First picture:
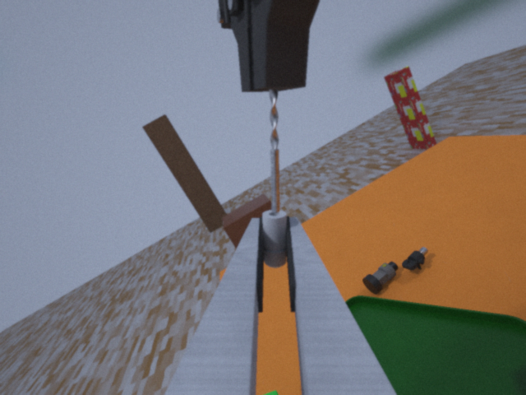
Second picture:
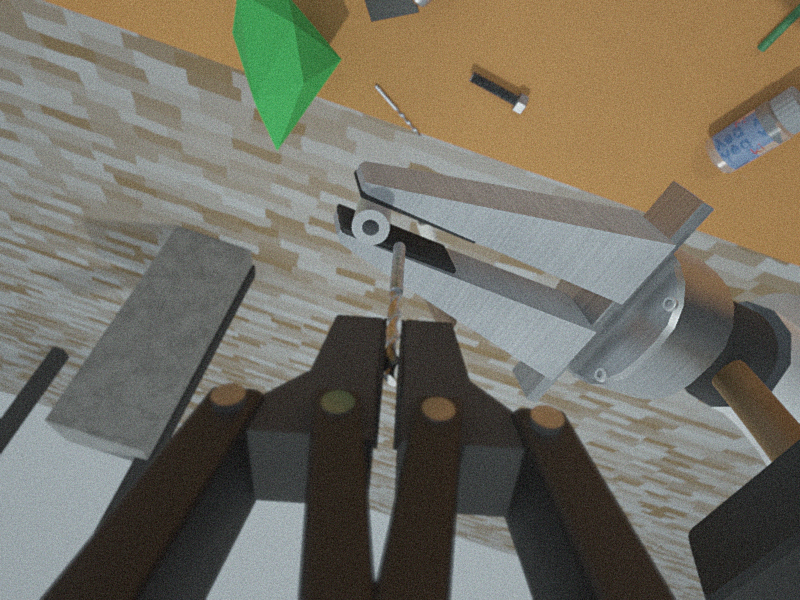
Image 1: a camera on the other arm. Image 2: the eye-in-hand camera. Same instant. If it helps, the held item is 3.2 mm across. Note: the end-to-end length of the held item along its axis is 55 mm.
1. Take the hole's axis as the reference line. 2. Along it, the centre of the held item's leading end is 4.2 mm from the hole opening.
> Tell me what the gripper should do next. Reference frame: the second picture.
Move the held item 8.4 mm to the left and 2.5 mm toward the viewer. Then guide it straight in.
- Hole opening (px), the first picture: (274, 213)
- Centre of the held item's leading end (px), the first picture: (275, 211)
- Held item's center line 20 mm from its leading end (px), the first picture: (274, 161)
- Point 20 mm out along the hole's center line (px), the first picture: (273, 167)
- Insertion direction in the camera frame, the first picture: [0.03, 0.95, 0.30]
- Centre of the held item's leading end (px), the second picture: (399, 247)
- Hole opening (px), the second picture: (370, 227)
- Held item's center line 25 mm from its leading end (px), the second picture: (396, 294)
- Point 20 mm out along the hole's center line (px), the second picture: (363, 261)
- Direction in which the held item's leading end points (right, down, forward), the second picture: [0.03, -0.51, 0.86]
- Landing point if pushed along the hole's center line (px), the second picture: (399, 240)
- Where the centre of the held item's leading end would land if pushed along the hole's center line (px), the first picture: (276, 221)
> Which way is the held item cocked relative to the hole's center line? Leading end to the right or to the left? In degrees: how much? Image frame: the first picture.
0°
